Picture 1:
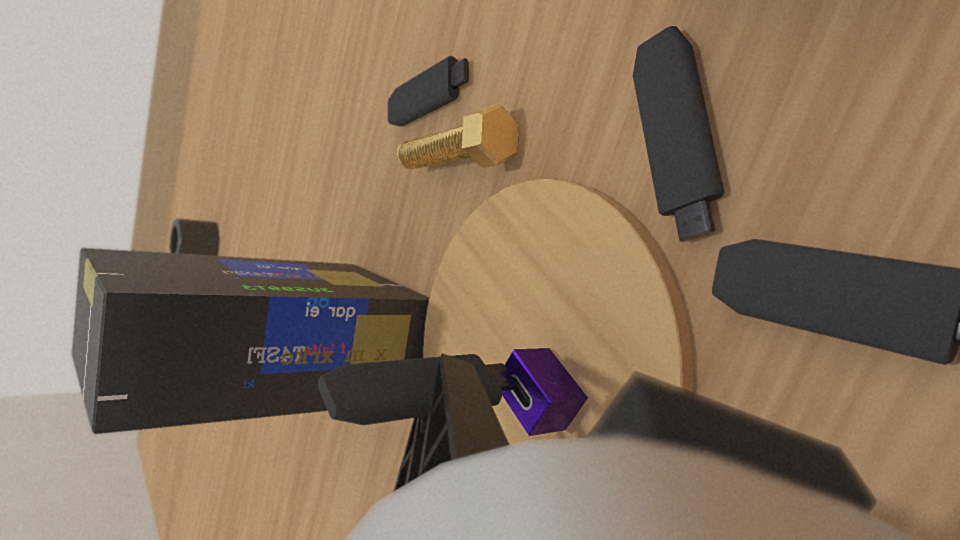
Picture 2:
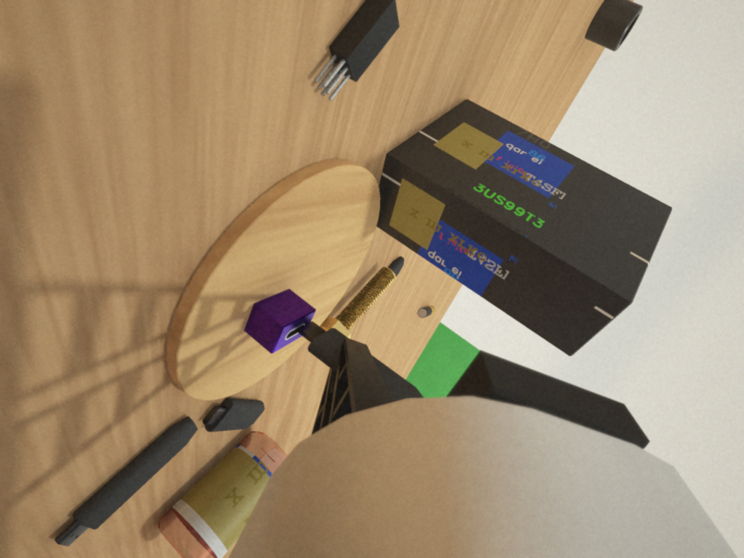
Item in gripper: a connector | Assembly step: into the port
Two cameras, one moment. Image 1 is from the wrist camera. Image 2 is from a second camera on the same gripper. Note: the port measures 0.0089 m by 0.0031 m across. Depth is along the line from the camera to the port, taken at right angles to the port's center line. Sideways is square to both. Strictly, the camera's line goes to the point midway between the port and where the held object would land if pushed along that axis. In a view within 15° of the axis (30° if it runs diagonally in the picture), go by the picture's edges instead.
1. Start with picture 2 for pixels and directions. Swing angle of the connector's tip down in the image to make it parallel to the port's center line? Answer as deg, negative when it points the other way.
-2
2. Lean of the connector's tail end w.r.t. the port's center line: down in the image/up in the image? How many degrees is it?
up, 2°
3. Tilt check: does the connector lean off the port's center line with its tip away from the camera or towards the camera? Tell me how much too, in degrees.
away, 2°
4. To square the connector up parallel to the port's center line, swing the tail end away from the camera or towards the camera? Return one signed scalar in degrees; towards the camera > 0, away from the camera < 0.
-2
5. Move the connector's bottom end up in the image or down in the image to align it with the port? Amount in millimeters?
down, 3.3 mm
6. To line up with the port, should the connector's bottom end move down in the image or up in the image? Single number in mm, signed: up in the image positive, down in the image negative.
-3.3
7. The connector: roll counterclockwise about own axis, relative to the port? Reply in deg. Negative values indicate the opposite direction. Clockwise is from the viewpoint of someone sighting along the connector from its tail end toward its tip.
0
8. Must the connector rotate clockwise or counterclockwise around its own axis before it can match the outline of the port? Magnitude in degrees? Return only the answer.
0°
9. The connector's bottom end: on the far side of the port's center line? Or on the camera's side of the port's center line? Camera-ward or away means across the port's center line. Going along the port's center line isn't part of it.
far side
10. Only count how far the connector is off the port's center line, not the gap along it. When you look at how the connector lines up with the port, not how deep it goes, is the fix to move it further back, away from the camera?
No
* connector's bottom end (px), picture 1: [508, 376]
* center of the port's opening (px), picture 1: [519, 392]
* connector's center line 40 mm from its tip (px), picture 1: [360, 393]
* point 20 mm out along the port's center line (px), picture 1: [453, 398]
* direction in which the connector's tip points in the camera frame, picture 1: [0.80, 0.02, 0.60]
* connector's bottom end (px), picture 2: [305, 326]
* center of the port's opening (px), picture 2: [295, 331]
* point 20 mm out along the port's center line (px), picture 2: [341, 369]
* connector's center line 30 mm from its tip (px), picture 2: [375, 379]
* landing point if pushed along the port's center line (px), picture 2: [304, 326]
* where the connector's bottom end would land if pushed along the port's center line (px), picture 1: [509, 376]
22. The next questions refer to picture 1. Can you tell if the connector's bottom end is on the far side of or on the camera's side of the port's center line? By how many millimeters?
far side, 3.4 mm
